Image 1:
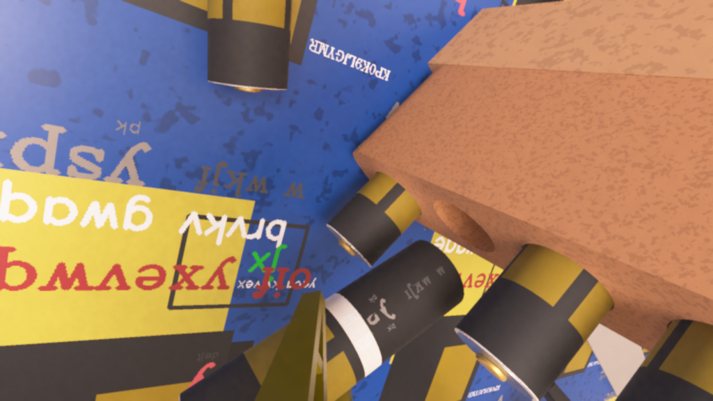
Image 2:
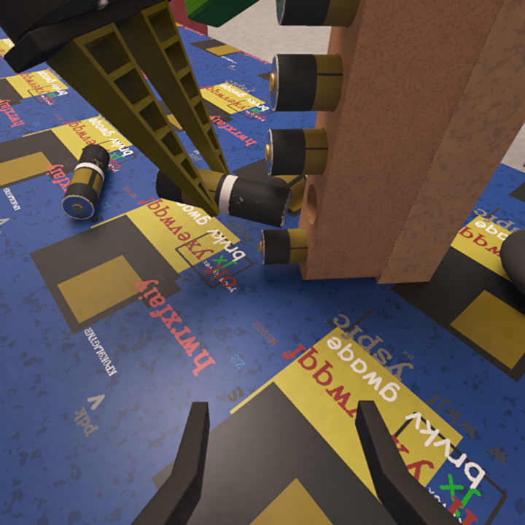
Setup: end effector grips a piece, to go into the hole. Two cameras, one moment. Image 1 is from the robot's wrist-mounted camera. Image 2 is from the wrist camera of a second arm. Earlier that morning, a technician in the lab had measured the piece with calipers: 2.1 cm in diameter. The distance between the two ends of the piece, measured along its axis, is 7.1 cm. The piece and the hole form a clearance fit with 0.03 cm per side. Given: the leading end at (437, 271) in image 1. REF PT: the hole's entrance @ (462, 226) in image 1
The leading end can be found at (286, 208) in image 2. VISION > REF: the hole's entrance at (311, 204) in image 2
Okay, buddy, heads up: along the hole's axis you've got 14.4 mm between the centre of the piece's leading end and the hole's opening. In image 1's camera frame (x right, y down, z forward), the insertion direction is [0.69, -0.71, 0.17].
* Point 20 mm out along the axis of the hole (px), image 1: (416, 277)
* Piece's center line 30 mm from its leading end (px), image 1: (352, 331)
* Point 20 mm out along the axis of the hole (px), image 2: (274, 205)
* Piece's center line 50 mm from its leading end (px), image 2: (197, 187)
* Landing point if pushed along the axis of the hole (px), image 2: (313, 208)
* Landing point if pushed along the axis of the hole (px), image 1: (469, 235)

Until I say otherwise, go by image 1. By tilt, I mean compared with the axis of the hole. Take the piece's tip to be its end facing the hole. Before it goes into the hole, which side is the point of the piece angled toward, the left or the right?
It's angled toward the right.

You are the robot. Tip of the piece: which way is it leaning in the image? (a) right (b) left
a

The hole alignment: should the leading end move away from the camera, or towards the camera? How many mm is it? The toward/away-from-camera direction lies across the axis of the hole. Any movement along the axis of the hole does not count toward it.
Towards, 2.8 mm

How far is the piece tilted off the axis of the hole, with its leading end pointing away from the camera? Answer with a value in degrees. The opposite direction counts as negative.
18

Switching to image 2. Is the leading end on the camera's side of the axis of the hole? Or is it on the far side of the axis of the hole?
Camera's side

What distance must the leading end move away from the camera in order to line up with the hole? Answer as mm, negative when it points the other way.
3.6

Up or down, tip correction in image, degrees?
Up 15°
